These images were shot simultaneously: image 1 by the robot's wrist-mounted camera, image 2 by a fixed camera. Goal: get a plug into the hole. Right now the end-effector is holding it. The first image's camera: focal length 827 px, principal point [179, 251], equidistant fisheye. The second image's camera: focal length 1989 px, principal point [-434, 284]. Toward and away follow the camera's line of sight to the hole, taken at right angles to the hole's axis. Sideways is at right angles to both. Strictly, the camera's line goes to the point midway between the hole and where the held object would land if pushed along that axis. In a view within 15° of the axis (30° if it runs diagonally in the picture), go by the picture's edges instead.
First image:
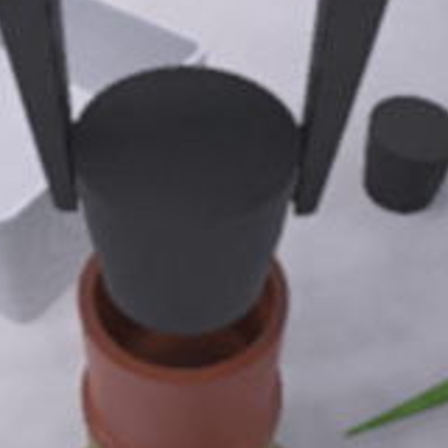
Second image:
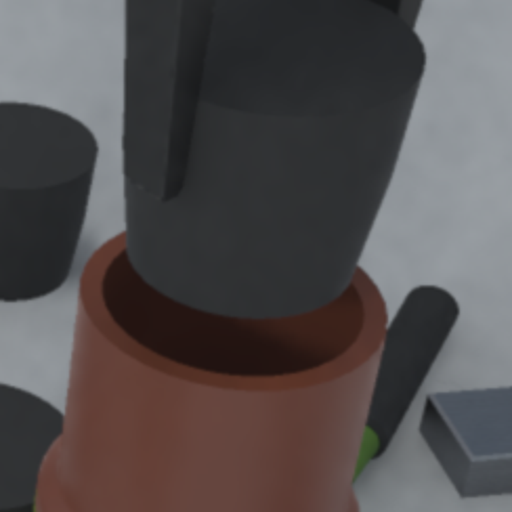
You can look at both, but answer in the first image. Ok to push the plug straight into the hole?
Yes. It's lined up and straight, so slide it straight in.
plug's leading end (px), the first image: [184, 267]
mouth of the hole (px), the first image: [183, 291]
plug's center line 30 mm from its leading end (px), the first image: [186, 143]
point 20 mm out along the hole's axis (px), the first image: [184, 220]
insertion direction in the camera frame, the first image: [-0.01, 0.63, 0.78]
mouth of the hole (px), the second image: [231, 298]
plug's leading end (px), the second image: [238, 253]
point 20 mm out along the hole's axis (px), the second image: [252, 172]
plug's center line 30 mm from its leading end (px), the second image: [272, 52]
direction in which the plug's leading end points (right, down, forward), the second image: [0.06, 0.81, 0.59]
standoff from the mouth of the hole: 7 mm
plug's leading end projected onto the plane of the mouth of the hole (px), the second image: [230, 297]
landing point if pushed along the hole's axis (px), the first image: [184, 291]
